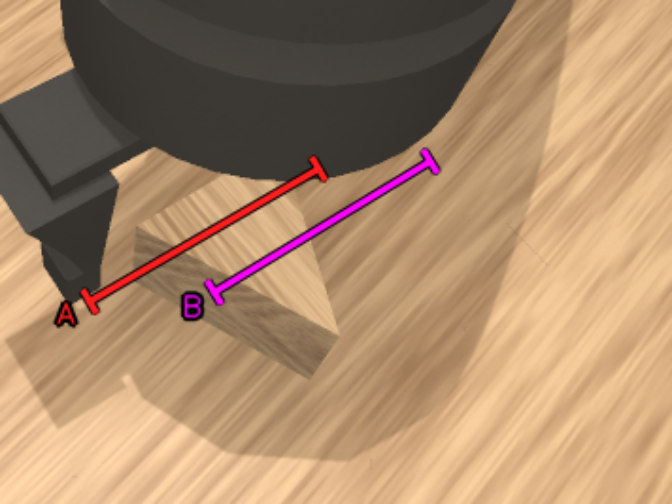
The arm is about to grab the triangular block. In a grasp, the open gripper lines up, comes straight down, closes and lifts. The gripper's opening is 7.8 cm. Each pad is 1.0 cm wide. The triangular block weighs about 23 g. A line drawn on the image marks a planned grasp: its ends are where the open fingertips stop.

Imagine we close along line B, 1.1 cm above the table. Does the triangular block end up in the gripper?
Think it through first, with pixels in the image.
Open fingertips: [214, 292] and [430, 161]
Way in: a finger hits the triangular block at [234, 279].
Answer: No
